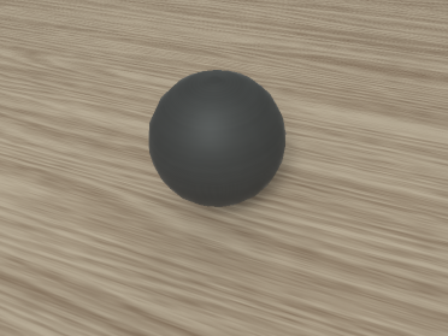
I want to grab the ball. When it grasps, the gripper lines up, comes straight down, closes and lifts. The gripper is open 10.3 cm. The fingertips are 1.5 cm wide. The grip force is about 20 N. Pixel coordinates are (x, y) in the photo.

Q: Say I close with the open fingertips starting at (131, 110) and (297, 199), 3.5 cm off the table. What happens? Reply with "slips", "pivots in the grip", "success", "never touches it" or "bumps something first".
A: success
